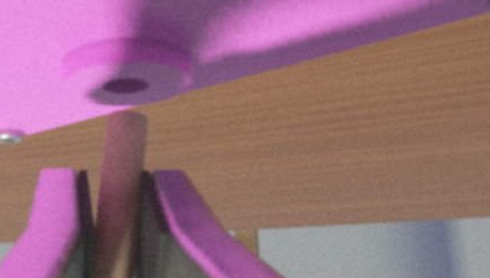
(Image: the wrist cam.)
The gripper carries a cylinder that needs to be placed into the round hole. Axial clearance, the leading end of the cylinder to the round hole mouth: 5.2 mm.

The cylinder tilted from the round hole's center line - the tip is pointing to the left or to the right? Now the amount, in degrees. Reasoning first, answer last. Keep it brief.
Tip at (128, 115)
20 mm back along its center line: (115, 236)
If it were straight, that would be at (131, 237)
The difference has a component of 15.4 px to the left
At about 6.39 px/mm, that's 15.4 / 6.39 = 2.4 mm
Its back end leans asin(2.4 / 20) = 7° that way, so its tip points to the right
=> 7 deg right
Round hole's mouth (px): (125, 86)
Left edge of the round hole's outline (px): (102, 87)
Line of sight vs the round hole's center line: 70 deg
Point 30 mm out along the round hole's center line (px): (130, 268)
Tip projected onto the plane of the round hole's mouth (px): (127, 86)
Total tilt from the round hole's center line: 7 deg
